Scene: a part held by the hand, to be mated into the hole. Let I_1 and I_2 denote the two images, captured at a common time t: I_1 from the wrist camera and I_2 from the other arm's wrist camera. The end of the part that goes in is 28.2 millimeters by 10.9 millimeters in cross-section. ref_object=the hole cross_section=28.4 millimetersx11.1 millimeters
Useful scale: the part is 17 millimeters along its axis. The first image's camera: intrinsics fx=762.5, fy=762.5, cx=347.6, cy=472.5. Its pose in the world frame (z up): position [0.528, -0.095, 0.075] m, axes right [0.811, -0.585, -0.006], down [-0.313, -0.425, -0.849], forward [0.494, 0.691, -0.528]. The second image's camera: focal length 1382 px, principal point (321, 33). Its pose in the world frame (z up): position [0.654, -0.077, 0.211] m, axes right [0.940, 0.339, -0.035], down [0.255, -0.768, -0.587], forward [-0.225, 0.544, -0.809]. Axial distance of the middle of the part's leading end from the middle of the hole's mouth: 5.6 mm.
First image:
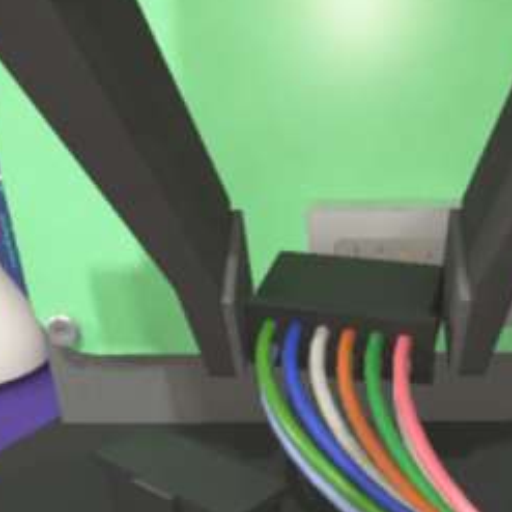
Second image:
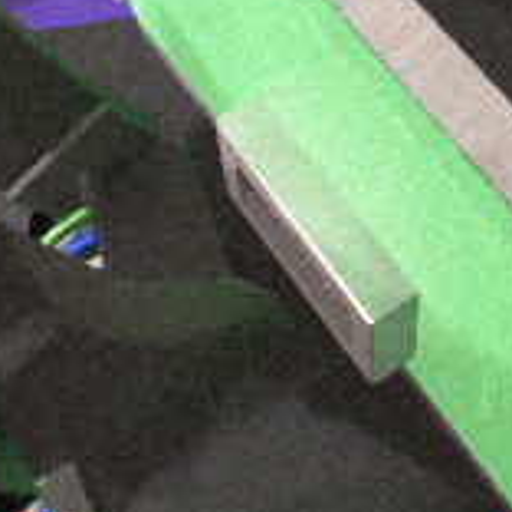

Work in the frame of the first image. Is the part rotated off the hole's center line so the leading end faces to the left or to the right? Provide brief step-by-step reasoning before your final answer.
Leading end at (361, 285)
10 mm back along its center line: (347, 319)
If it were straight, that would be at (362, 306)
The difference has a component of 17.6 px to the left
At about 6.34 px/mm, that's 17.6 / 6.34 = 2.8 mm
Its rear end leans asin(2.8 / 10) = 16° that way, so its leading end points to the right
=> Right
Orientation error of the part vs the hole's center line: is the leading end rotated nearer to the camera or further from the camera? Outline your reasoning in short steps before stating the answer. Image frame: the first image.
Leading end at (361, 285)
10 mm back along its center line: (347, 319)
If it were straight, that would be at (362, 306)
The difference has a component of 11.8 px further from the camera
At about 6.09 px/mm, that's 11.8 / 6.09 = 1.9 mm
Its rear end leans asin(1.9 / 10) = 11° that way, so its leading end points nearer to the camera
=> Nearer
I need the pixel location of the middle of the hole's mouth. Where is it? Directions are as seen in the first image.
(417, 270)
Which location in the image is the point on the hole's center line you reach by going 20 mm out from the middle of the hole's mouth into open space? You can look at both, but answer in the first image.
(428, 310)
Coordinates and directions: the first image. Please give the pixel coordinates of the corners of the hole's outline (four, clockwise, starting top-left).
(334, 238), (502, 237), (496, 301), (335, 302)
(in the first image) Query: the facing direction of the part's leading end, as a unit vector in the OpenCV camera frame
[0.23, -0.70, 0.67]
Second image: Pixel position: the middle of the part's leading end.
(222, 225)
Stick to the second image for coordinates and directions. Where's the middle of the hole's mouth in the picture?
(292, 252)
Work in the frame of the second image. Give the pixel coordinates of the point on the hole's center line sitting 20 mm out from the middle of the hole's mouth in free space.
(170, 329)
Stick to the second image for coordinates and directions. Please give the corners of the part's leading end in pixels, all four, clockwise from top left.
(180, 130), (203, 159), (265, 323), (243, 298)
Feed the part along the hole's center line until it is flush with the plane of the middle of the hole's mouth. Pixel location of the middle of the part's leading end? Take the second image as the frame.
(254, 205)
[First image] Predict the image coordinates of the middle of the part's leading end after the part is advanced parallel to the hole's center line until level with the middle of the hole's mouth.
(360, 275)
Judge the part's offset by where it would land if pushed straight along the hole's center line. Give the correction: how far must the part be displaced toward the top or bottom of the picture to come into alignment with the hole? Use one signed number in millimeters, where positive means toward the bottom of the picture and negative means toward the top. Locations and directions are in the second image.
+8.5 mm
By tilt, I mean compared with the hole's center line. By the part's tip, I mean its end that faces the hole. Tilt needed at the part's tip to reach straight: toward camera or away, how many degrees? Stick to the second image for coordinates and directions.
Away, 19°
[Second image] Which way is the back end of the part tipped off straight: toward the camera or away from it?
The back end is tipped away from the camera.
